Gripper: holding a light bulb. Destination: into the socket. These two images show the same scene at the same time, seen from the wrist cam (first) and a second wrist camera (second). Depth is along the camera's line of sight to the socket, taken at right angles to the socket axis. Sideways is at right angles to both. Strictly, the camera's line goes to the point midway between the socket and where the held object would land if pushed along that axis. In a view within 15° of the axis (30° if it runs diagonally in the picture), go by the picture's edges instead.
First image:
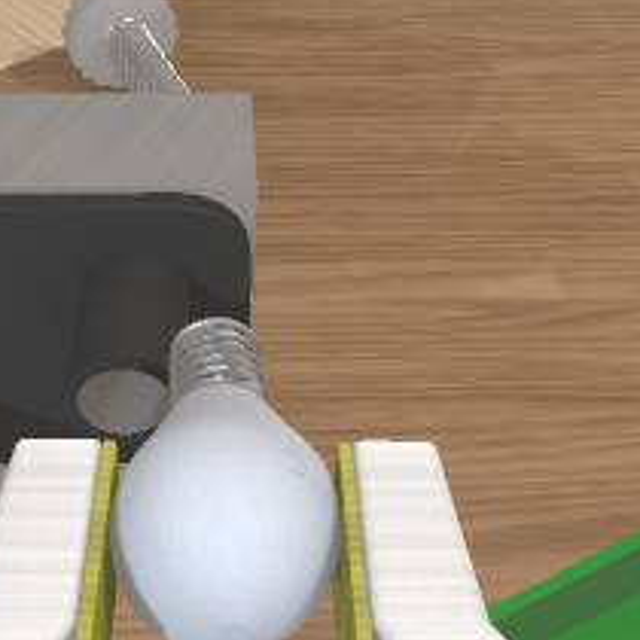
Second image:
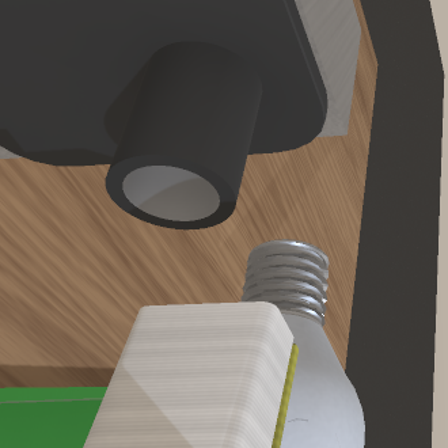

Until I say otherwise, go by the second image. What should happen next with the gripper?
Swing the light bulb's back end 3° left, pivoting on its leading end. Move the light bulb 18 mm left and 5 mm closer to the camera. Then push it straight in.
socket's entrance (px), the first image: (124, 402)
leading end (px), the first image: (214, 349)
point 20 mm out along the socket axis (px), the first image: (112, 529)
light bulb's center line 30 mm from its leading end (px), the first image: (227, 554)
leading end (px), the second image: (289, 258)
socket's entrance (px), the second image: (171, 194)
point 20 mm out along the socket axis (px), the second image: (133, 323)
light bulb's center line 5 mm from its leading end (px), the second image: (285, 288)
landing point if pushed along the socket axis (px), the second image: (292, 238)
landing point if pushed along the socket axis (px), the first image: (214, 329)
